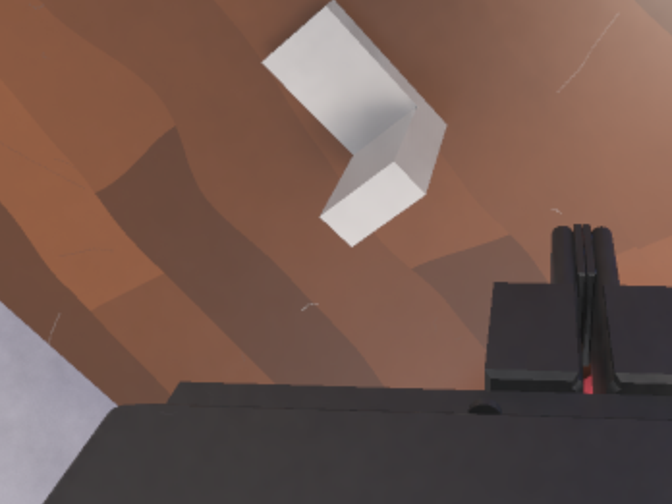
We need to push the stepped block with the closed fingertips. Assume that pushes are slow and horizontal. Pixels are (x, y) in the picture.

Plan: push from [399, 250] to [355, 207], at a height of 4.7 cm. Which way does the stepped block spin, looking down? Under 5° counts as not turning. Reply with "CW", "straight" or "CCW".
CW
